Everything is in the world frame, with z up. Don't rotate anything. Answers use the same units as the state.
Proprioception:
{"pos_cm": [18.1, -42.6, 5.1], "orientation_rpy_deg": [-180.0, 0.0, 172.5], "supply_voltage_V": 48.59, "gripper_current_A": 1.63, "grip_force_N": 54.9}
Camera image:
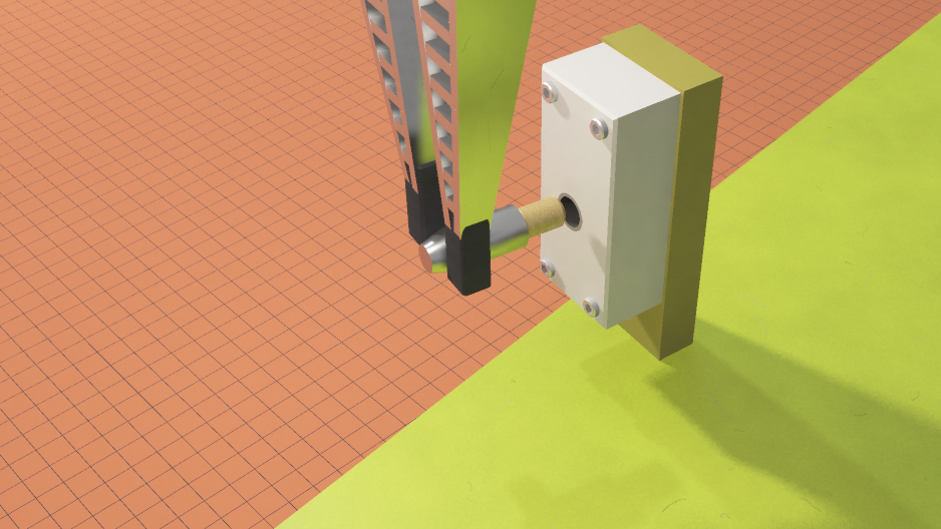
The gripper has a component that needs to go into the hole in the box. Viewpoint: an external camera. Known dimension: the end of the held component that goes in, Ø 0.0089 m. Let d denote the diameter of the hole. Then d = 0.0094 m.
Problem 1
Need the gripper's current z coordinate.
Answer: 5.1 cm
